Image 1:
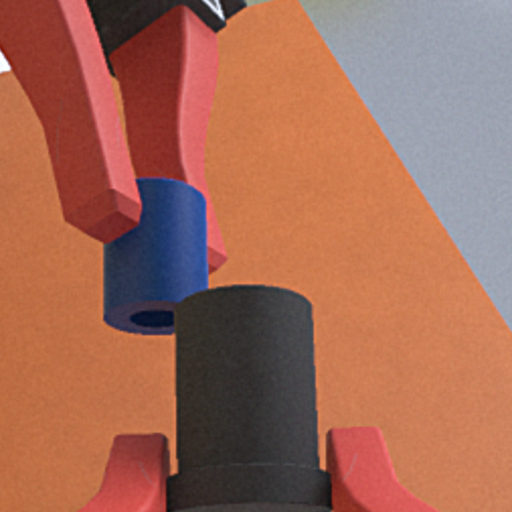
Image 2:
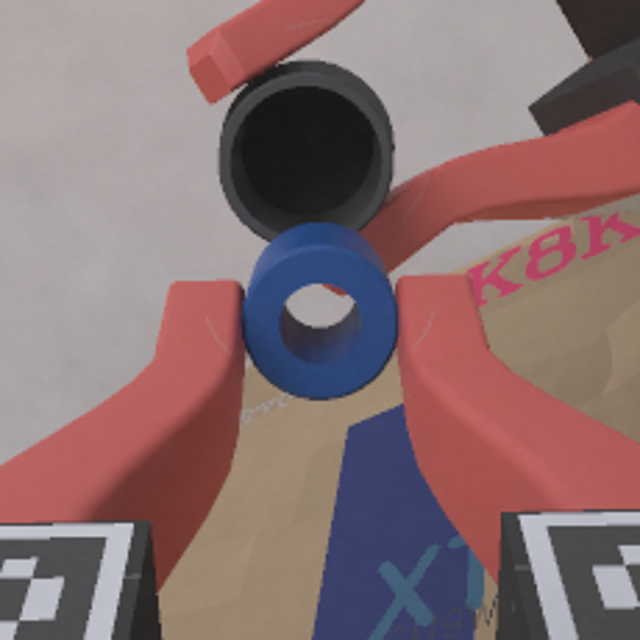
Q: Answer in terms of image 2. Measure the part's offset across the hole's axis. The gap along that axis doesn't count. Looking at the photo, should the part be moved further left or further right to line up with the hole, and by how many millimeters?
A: Further left, 1.6 mm

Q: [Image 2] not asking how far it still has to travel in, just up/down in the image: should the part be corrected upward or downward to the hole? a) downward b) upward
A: b

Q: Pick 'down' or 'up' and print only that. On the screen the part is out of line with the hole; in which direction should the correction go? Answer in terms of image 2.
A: up
